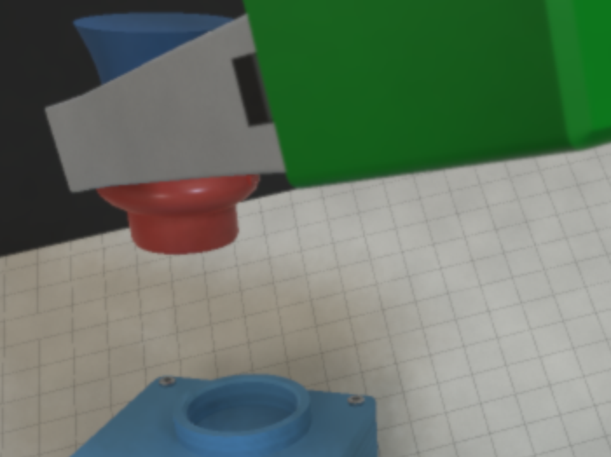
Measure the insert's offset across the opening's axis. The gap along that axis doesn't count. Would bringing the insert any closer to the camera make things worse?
No

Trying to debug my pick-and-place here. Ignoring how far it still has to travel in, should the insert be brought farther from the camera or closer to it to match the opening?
Closer

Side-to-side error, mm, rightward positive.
-9.5 mm

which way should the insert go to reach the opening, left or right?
right
